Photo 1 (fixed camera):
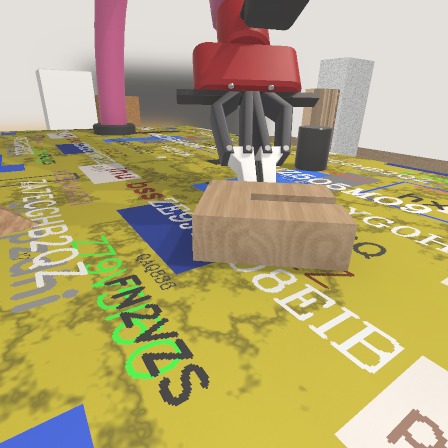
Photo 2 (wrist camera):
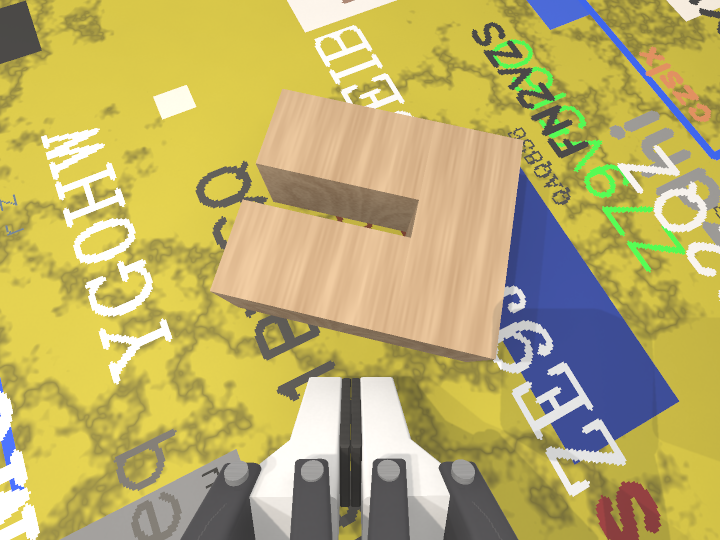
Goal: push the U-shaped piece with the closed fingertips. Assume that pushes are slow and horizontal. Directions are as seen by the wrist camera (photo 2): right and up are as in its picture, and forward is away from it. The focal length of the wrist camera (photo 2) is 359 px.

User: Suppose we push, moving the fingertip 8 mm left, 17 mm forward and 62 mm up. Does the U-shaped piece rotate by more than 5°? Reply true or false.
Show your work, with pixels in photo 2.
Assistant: The push goes from [350, 405] to [329, 207].
In photo 2, it goes mostly up.
The center of mass is at [380, 228].
The push's line passes left of the center of mass.
Pushing up, left of the center of mass, turns it clockwise.
Answer: true
